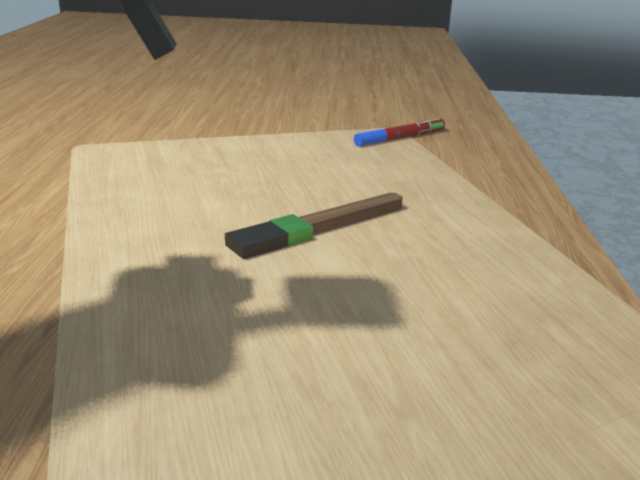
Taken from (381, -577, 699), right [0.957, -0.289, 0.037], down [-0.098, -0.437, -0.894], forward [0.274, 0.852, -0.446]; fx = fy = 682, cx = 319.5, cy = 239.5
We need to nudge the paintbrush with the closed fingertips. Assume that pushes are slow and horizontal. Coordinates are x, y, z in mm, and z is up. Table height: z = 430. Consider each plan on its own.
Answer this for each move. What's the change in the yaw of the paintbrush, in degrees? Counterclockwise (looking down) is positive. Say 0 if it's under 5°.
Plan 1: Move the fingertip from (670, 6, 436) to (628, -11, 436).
0
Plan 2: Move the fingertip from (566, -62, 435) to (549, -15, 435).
30
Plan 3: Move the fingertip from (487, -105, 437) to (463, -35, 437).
-28
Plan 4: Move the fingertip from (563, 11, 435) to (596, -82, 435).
-44
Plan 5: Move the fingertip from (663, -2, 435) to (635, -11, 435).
0
